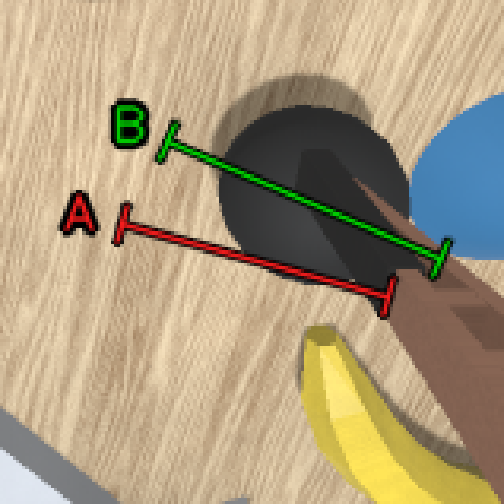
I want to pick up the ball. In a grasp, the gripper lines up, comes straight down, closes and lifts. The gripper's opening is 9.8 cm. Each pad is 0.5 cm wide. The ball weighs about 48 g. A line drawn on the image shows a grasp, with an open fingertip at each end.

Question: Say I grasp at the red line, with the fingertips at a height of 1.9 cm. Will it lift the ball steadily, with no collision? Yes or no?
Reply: No
